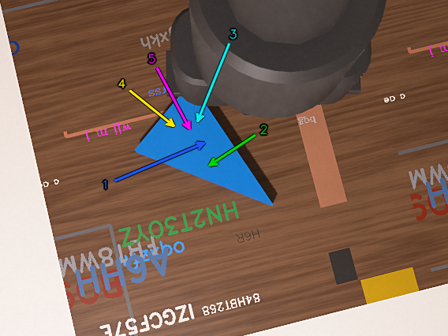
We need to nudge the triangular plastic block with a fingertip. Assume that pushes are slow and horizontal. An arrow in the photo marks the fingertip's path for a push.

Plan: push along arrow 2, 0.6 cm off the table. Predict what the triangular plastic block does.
It slides, and turns clockwise by about 30° (seen from above).
